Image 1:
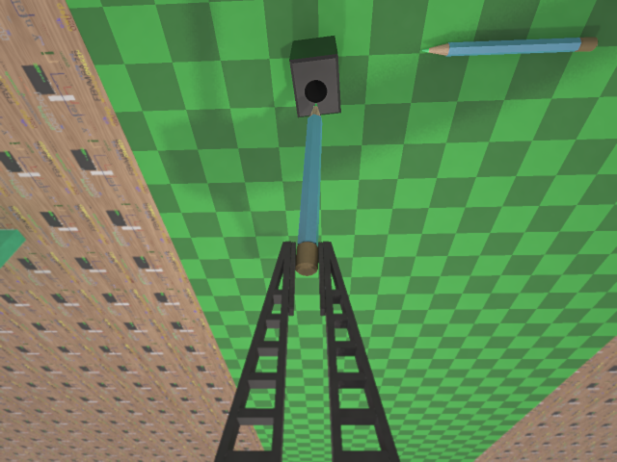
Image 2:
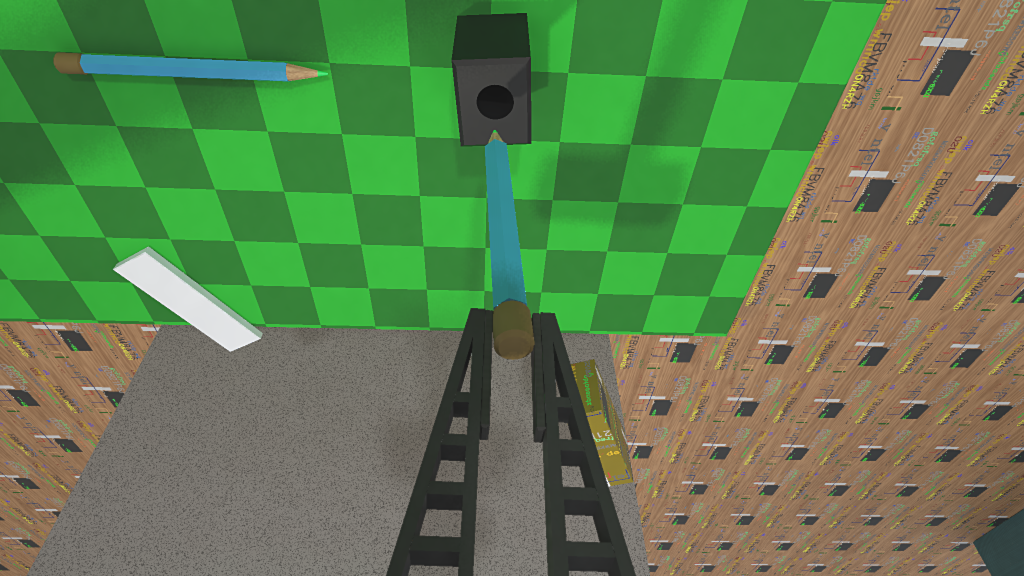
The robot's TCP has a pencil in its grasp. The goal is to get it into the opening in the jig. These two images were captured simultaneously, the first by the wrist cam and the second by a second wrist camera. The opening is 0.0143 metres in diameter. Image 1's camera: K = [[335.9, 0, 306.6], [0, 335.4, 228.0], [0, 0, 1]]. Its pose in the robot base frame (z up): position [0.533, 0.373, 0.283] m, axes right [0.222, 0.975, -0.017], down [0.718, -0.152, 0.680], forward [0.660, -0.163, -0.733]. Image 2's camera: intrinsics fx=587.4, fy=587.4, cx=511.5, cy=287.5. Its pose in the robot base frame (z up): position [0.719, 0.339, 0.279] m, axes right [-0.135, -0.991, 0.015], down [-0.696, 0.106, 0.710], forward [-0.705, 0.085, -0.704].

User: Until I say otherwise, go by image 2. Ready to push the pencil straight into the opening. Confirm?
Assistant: Not yet. Tilt the pencil's rear end 2° to the left and 8° away from the viewer, pivoting on its leading end. Then push it straight in.
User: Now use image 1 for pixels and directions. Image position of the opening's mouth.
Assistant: (315, 91)
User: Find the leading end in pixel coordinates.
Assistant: (316, 103)
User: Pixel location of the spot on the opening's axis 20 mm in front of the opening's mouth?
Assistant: (315, 104)
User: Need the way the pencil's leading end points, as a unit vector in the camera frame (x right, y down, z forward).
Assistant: [0.05, -0.78, 0.63]
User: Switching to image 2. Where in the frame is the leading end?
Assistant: (494, 131)
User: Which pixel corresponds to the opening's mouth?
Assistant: (495, 102)
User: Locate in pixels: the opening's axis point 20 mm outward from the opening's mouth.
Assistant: (494, 129)
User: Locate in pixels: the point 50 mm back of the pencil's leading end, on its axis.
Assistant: (500, 198)
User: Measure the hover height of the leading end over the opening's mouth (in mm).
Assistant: 20.1 mm
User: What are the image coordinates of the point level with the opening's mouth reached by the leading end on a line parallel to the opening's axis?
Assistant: (494, 103)
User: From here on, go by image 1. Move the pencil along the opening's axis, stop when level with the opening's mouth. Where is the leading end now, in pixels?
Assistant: (315, 90)
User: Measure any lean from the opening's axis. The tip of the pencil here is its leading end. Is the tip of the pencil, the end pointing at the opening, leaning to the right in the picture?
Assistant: Yes
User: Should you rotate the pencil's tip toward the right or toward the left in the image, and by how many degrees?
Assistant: Toward the left, 2°
